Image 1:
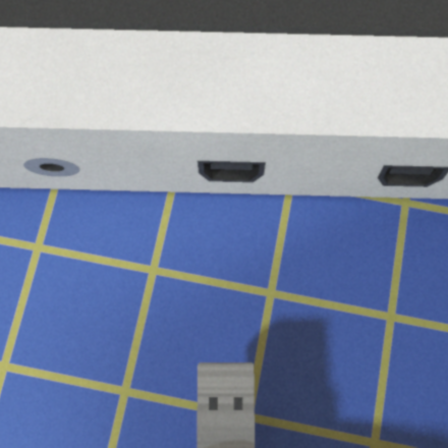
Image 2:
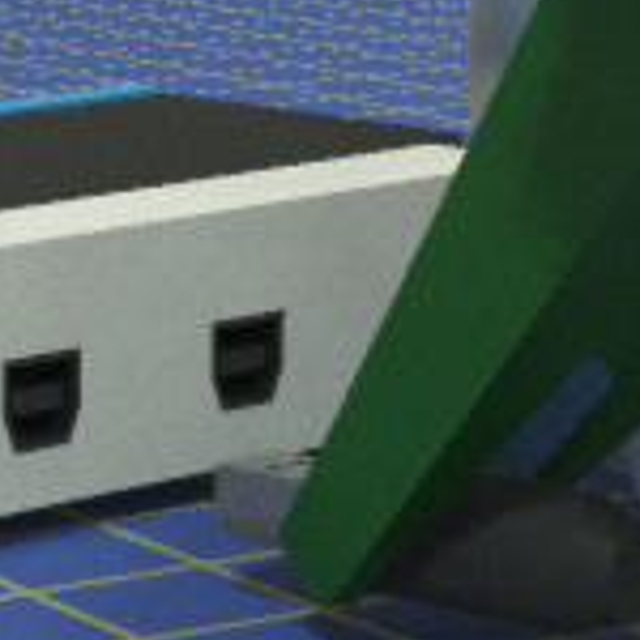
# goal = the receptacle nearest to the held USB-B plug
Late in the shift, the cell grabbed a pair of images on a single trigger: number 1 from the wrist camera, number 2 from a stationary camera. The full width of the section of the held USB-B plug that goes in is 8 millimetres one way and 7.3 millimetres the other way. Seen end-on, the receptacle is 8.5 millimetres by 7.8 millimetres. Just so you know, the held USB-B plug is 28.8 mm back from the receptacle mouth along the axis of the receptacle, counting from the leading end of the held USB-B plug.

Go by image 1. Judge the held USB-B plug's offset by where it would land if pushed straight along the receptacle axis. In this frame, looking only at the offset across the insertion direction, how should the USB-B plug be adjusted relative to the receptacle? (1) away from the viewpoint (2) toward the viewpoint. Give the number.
2
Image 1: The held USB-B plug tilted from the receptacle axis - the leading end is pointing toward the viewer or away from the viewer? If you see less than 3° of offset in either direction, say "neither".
neither
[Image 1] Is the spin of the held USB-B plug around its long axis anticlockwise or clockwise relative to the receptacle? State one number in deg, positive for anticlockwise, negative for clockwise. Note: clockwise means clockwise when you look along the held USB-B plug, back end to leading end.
0
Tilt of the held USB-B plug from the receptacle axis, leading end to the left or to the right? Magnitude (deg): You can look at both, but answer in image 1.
left, 2°
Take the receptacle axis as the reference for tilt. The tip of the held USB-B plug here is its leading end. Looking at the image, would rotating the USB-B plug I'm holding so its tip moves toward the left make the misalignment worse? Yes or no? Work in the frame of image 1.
Yes
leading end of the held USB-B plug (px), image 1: [225, 365]
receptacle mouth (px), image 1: [231, 171]
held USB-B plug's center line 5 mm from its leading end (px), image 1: [225, 400]
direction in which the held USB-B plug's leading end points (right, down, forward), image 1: [0.00, -0.93, 0.36]
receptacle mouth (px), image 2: [42, 401]
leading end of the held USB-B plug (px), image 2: [244, 494]
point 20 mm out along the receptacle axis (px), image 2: [181, 434]
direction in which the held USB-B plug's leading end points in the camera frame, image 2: [-0.63, -0.22, 0.75]
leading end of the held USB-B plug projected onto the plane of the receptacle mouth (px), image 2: [41, 444]
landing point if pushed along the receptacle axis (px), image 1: [230, 180]
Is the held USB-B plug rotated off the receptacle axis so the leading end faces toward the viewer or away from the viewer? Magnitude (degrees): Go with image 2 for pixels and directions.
toward, 1°
